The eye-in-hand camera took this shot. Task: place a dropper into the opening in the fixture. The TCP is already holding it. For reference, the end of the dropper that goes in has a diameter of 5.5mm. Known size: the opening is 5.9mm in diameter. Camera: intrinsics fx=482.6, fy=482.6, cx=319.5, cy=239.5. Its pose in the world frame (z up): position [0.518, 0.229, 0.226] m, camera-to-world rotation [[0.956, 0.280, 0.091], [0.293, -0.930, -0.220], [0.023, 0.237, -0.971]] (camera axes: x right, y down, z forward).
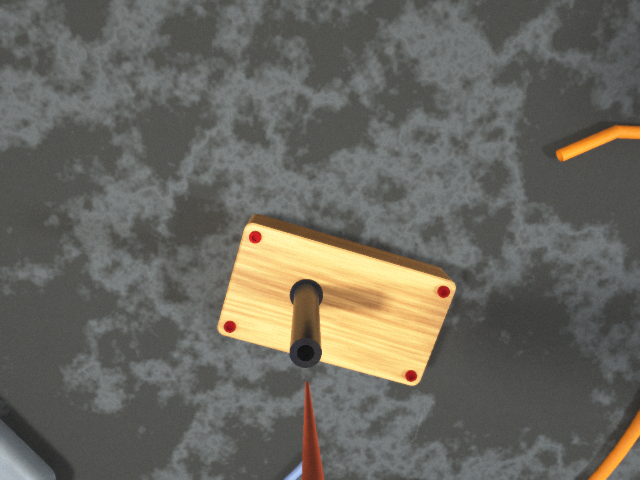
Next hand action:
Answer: Tilt the dropper's tail end 5 deg away from the camera, pivoting on its tip. Move the dropper 0.6 mm left and 5.0 mm toward the camera. Then push it straight in.

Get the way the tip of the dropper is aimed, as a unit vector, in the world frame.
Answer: [0.00, -0.09, -1.00]

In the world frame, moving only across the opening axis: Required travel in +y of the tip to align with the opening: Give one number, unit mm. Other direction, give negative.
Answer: 4.7

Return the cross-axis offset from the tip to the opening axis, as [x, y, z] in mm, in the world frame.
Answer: [-2.0, 4.7, 0.0]
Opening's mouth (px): [305, 353]
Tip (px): [307, 383]
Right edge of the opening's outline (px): [314, 353]
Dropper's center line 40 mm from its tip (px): [311, 459]
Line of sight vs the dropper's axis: 25 deg
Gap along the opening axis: 10.5 mm
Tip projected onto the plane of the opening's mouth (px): [307, 366]
